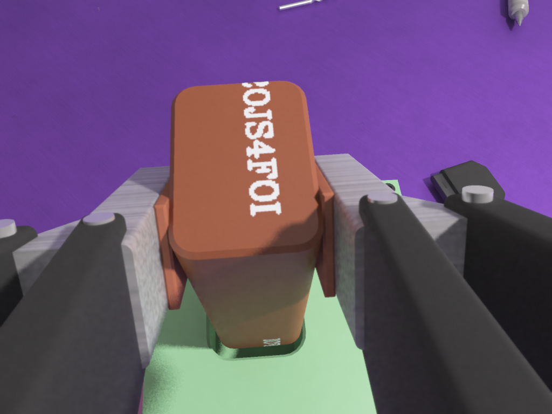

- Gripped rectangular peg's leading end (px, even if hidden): (257, 291)
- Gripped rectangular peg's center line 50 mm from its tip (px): (251, 238)
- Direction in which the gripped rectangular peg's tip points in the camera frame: [0.00, 0.45, 0.89]
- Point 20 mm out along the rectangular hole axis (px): (254, 273)
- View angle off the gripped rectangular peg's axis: 17°
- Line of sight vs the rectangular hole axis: 21°
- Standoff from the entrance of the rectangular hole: 3.3 mm
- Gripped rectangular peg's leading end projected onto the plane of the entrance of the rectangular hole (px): (257, 294)
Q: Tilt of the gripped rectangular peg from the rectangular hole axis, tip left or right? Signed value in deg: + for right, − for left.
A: 2
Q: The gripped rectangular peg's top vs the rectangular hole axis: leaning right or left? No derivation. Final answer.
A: Left
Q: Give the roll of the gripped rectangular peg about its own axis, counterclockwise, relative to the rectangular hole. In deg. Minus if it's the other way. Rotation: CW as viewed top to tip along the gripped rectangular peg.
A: 0
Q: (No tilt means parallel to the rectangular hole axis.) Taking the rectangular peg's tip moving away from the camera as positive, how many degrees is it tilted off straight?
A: 5°
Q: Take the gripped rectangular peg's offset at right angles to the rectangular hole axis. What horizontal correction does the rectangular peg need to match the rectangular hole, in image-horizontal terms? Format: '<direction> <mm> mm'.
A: left 1.2 mm
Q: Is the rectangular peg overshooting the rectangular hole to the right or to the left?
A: right
